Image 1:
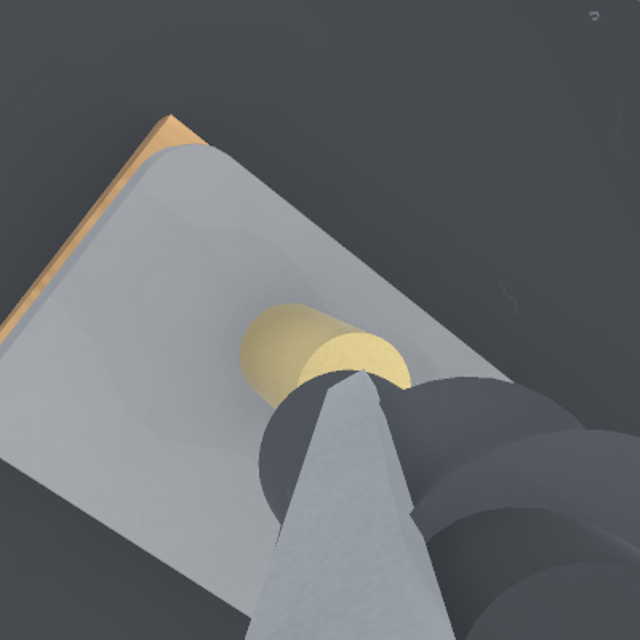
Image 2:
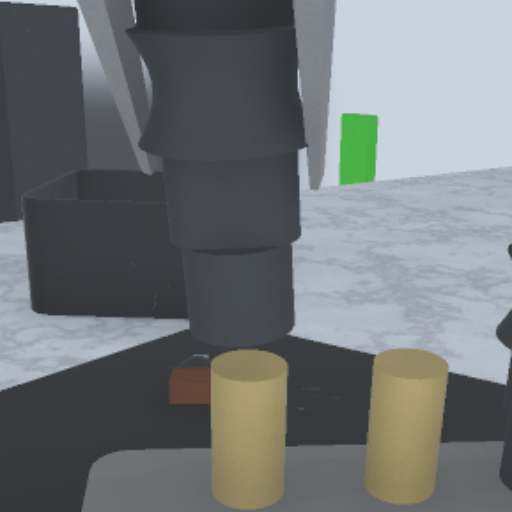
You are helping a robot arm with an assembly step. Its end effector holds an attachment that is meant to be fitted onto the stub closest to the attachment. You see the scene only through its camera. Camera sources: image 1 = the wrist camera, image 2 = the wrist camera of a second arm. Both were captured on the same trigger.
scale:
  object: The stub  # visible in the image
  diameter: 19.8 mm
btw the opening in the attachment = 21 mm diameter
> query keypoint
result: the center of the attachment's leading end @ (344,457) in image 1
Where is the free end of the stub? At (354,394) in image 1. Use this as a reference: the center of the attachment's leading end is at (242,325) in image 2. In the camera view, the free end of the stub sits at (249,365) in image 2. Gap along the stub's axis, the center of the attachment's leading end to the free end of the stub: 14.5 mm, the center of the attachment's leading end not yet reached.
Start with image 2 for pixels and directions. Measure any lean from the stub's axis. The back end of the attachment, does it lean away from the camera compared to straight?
No
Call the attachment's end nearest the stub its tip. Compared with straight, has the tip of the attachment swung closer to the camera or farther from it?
farther
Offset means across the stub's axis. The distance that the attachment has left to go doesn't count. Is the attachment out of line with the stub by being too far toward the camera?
Yes
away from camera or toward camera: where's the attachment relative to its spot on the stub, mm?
toward camera, 8.7 mm
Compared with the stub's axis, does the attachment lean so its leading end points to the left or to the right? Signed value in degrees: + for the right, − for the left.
4
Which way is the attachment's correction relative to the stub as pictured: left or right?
Right
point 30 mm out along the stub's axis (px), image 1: (433,443)
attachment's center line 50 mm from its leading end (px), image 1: (484,594)
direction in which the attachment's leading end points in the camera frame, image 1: [-0.26, 0.02, 0.96]
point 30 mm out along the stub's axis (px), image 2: (250,252)
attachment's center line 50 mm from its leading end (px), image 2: (227,110)
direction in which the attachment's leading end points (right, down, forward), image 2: [0.02, 0.87, 0.48]
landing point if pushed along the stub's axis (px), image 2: (242,379)
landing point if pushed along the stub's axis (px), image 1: (313,432)
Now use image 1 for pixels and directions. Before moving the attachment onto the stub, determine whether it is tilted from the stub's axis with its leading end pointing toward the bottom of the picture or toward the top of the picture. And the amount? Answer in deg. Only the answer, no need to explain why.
down, 1°
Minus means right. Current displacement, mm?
7.0 mm
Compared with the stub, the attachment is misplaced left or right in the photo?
Left
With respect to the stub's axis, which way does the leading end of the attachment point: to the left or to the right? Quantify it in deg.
right, 4°
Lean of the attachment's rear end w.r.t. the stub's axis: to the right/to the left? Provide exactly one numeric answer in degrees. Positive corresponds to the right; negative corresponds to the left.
-4
